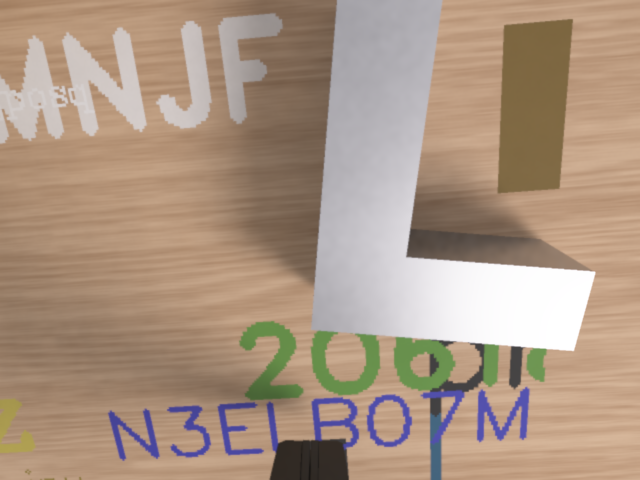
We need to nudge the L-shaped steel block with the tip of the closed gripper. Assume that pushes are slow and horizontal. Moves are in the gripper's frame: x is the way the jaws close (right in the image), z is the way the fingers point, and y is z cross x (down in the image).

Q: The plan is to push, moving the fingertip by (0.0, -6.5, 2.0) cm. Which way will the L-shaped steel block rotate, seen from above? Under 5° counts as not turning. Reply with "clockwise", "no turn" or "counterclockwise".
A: clockwise

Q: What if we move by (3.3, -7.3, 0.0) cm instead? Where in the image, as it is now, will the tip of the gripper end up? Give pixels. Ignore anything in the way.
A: (465, 241)
